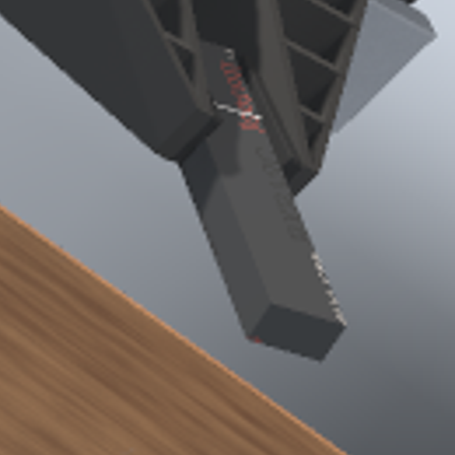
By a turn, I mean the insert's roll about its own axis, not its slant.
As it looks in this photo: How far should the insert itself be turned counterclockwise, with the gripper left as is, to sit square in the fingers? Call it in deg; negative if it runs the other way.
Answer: -13
